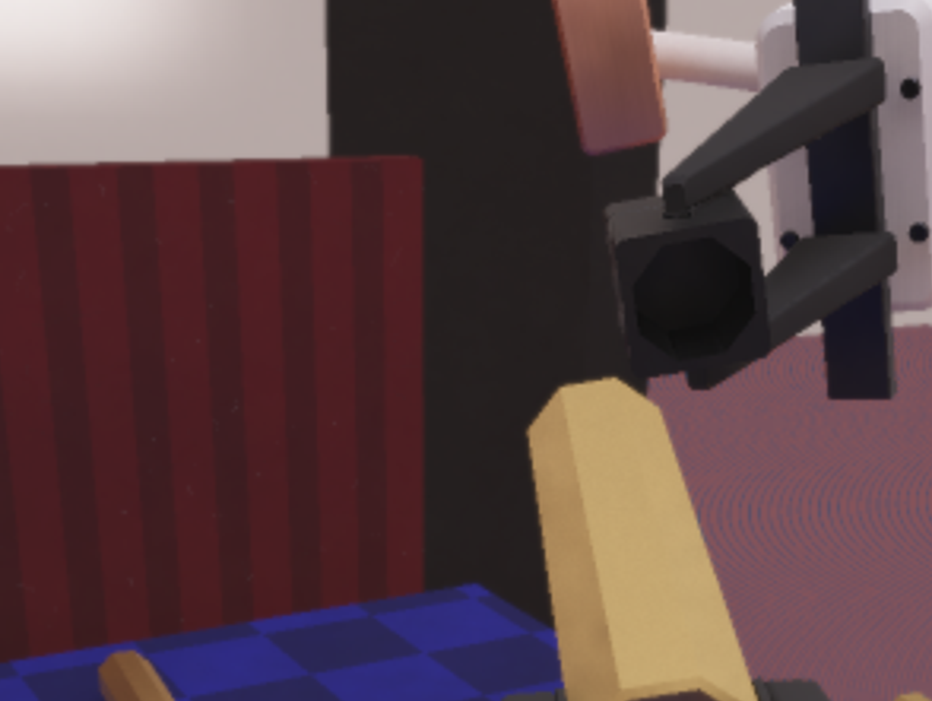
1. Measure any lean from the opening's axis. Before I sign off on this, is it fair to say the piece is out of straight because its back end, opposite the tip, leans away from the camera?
Yes
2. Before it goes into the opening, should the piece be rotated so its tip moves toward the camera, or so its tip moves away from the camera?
It should be rotated so its tip moves away from the camera.
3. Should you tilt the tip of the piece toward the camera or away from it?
away
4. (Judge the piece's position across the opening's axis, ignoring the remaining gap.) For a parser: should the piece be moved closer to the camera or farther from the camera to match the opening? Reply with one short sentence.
It should be moved closer to the camera.
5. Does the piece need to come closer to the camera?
Yes.
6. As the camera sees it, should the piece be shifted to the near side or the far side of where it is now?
the near side
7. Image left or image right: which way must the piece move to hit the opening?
Image right
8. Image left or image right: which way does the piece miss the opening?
Image left
